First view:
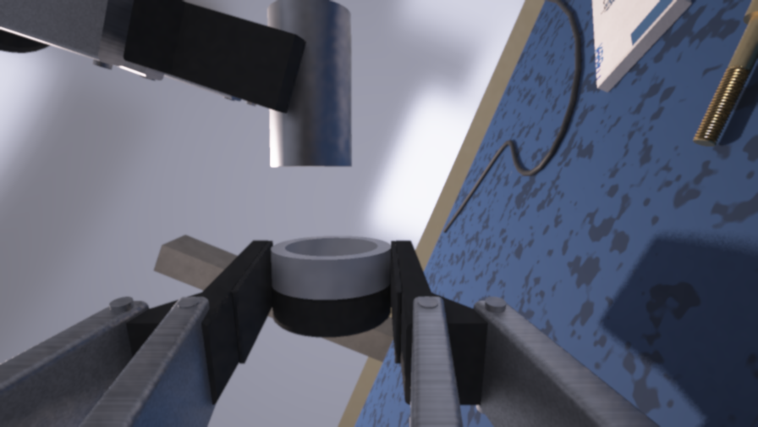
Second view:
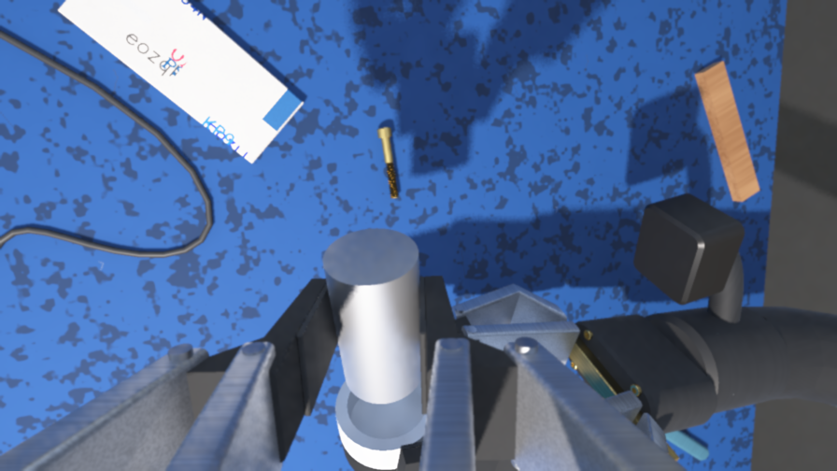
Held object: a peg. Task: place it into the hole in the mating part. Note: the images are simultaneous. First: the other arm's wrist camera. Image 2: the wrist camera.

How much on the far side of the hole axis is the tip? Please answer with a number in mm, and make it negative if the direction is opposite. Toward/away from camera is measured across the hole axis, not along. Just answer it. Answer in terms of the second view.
-6.6
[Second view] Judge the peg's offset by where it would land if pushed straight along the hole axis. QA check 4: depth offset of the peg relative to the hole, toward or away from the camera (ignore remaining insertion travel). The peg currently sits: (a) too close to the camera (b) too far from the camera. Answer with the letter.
a
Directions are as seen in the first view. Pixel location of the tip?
(312, 166)
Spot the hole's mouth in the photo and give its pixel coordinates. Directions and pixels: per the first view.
(332, 245)
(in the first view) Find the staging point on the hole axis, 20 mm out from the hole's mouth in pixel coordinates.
(331, 187)
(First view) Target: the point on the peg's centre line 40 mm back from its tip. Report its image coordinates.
(310, 44)
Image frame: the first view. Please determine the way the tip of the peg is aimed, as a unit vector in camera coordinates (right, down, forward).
[0.00, 1.00, 0.09]
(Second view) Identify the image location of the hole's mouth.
(387, 400)
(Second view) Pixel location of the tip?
(384, 369)
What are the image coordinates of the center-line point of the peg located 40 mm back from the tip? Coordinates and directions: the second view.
(373, 279)
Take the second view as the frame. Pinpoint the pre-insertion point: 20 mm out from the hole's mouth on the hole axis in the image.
(383, 366)
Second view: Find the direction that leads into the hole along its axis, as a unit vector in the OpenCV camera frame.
[0.03, 0.84, 0.55]
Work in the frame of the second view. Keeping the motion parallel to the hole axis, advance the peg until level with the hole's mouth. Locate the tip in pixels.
(389, 415)
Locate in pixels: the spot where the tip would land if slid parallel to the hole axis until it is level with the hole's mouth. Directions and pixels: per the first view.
(313, 245)
